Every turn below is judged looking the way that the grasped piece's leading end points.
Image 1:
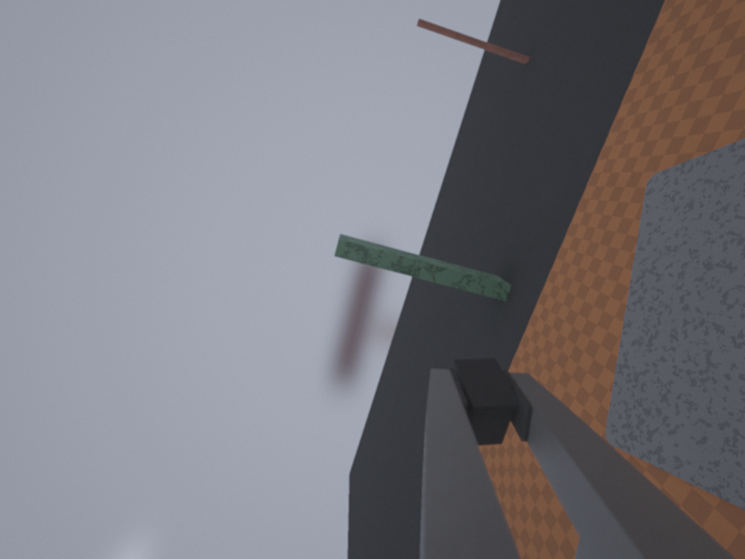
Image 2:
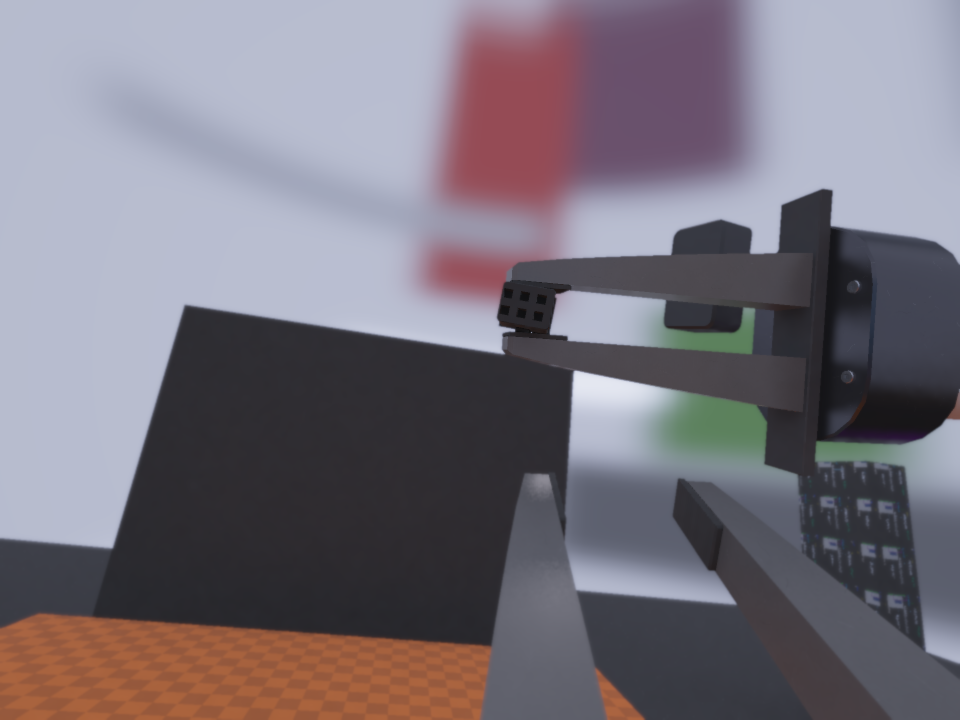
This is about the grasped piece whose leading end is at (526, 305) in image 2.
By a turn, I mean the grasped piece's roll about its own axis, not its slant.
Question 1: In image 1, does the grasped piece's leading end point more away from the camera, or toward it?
Away
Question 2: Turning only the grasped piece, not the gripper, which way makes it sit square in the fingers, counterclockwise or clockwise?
Clockwise
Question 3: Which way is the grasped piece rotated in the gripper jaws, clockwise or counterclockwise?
Counterclockwise
